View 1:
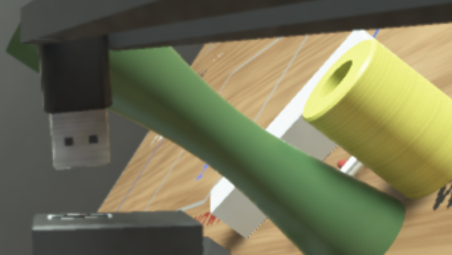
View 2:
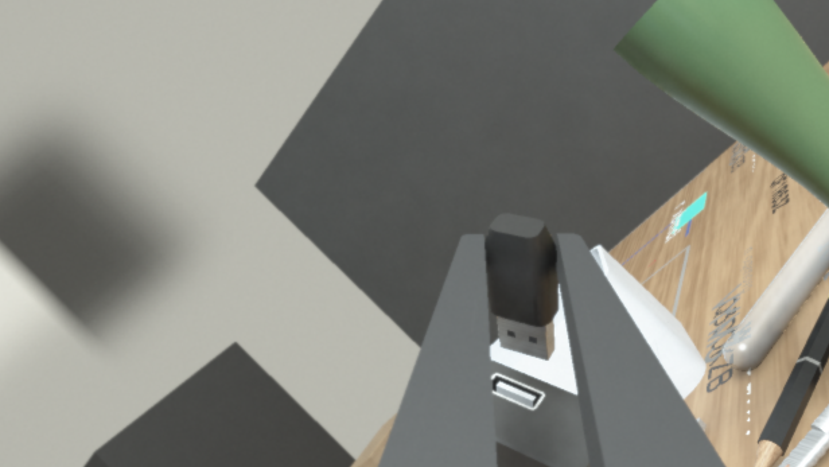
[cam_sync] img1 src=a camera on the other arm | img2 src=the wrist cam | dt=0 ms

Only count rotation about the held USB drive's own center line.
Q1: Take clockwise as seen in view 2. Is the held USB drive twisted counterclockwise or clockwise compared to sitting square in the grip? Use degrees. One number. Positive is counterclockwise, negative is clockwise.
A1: -28
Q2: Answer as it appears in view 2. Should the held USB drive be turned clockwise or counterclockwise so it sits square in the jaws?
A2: Counterclockwise
